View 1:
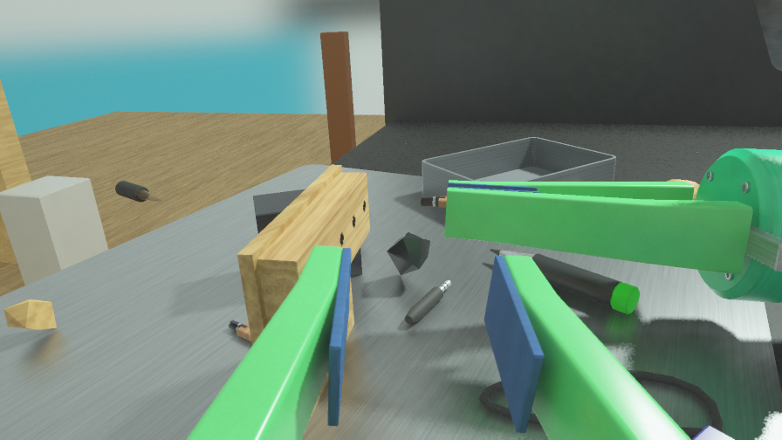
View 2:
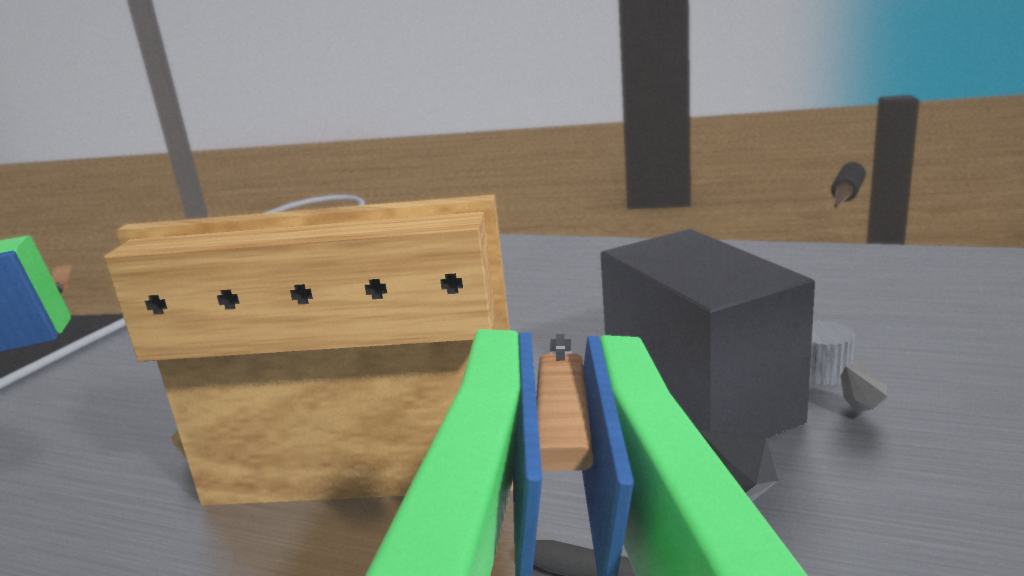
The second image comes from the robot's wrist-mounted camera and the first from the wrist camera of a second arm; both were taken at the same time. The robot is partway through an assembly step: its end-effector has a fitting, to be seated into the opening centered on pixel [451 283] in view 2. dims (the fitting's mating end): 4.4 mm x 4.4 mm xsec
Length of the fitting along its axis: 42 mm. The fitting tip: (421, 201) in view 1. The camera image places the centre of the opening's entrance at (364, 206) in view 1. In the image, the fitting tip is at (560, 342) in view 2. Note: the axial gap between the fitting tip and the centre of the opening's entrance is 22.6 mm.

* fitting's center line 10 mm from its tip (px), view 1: (441, 201)
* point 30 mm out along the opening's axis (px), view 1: (429, 208)
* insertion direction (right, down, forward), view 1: [-0.98, -0.03, 0.19]
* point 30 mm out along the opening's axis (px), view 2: (433, 339)
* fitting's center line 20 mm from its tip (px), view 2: (561, 389)
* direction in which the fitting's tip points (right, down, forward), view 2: [0.05, -0.39, 0.92]
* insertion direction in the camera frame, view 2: [0.05, -0.39, 0.92]
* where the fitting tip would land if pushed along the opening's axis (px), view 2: (560, 300)
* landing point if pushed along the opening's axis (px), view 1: (377, 200)

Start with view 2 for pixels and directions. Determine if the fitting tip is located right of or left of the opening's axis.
right

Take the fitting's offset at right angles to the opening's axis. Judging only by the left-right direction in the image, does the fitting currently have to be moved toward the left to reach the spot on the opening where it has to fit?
Yes

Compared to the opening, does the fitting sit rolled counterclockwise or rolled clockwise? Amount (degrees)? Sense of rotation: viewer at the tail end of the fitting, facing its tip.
2 degrees clockwise

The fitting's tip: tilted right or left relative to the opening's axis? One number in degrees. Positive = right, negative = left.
0

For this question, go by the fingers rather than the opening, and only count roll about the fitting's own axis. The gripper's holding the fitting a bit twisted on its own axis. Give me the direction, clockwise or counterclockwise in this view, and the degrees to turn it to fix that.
Clockwise, 7°
